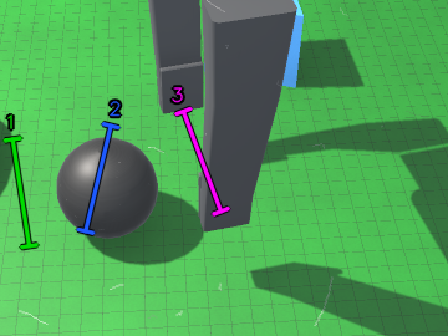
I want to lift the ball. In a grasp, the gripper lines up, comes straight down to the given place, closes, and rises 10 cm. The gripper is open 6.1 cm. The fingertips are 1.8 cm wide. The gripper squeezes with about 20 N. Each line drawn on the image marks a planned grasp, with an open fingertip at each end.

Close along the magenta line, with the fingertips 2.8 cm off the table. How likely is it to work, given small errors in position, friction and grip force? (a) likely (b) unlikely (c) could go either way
b
